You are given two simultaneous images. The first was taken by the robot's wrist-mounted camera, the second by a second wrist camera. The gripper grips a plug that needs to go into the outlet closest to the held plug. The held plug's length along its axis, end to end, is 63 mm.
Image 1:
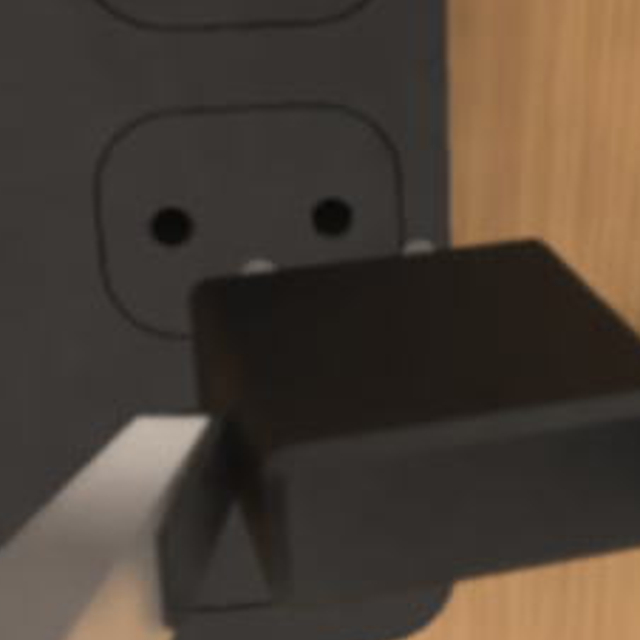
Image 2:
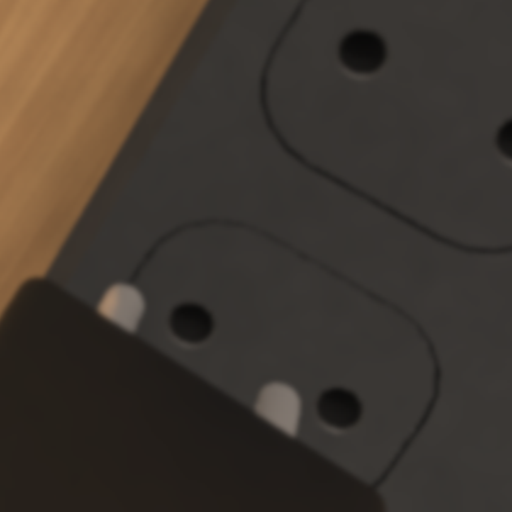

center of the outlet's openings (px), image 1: [252, 223]
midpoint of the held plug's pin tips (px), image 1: [338, 266]
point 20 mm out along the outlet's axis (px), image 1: [261, 280]
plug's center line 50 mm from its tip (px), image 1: [458, 444]
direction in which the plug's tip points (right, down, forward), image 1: [-0.34, -0.34, 0.87]
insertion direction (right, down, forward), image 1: [-0.22, -0.36, 0.91]
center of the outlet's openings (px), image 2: [264, 367]
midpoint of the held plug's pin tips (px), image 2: [201, 350]
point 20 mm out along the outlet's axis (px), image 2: [263, 475]
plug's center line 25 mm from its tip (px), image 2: [158, 475]
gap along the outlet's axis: 9.3 mm
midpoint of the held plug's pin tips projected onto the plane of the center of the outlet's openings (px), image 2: [205, 307]
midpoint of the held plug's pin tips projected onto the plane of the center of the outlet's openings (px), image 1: [331, 240]

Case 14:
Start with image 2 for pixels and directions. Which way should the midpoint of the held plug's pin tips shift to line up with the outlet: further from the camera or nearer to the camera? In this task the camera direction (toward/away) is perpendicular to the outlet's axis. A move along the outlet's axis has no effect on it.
further

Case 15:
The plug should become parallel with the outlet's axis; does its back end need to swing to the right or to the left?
right

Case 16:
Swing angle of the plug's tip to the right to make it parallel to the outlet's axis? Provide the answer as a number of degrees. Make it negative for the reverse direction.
-7

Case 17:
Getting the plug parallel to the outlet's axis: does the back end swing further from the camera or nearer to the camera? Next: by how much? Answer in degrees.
further, 3°

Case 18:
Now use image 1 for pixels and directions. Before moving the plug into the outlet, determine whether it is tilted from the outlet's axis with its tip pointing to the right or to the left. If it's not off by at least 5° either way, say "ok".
left

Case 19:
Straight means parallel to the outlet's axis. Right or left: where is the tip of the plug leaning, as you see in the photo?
left
